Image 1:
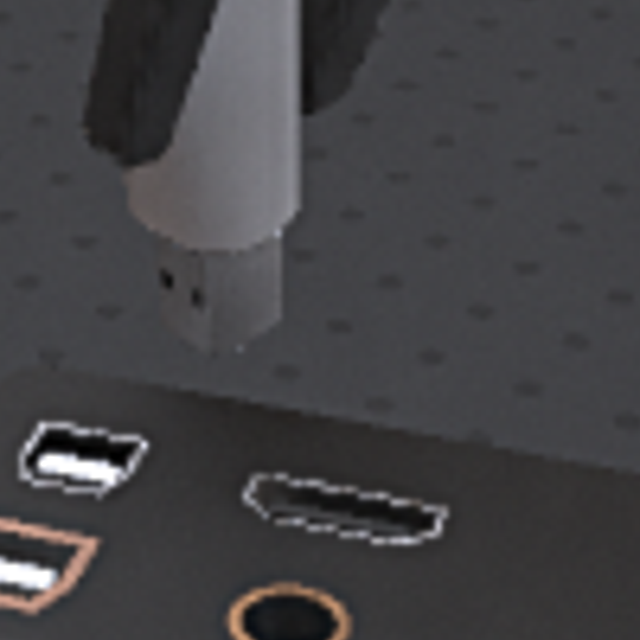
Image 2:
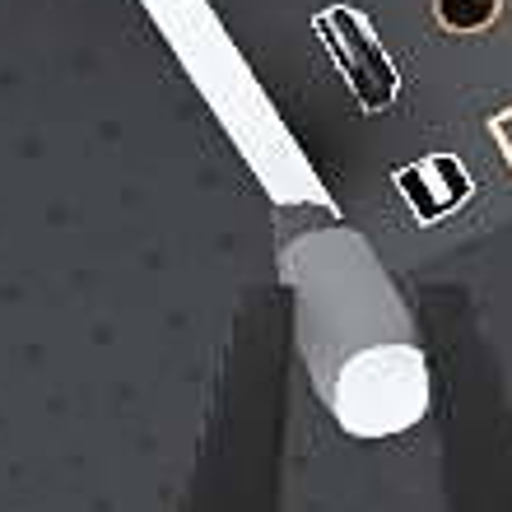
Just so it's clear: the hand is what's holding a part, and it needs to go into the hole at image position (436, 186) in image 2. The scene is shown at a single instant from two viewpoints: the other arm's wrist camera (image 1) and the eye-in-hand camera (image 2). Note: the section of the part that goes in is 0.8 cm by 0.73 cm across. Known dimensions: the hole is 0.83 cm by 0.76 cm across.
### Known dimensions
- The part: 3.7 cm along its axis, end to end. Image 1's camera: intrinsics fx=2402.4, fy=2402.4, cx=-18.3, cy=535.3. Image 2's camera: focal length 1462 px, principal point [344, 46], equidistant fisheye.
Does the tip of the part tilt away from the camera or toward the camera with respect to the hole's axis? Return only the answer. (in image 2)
away
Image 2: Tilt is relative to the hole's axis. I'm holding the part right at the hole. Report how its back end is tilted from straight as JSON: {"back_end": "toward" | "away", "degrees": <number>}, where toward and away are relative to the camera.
{"back_end": "toward", "degrees": 2}
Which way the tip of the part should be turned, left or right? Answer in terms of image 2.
It should be turned to the right.
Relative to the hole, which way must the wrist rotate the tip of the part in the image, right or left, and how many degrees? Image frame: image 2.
Right, 9 degrees
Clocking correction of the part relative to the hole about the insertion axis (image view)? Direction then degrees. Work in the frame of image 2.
CCW 28 deg
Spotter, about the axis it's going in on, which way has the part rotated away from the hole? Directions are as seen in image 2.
Clockwise
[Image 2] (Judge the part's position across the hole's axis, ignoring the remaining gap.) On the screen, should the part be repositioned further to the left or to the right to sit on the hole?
It should be repositioned further to the right.
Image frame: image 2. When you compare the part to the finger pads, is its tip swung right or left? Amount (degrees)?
left, 15°
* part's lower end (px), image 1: [215, 322]
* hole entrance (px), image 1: [78, 459]
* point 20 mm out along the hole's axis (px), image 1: [75, 240]
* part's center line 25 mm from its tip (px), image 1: [207, 69]
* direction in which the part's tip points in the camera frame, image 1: [0.09, 0.71, 0.70]
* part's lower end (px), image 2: [301, 228]
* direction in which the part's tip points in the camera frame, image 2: [-0.26, -0.36, 0.90]
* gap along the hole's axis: 4 mm
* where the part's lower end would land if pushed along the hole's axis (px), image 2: [298, 210]
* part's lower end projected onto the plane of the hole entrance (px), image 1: [214, 365]
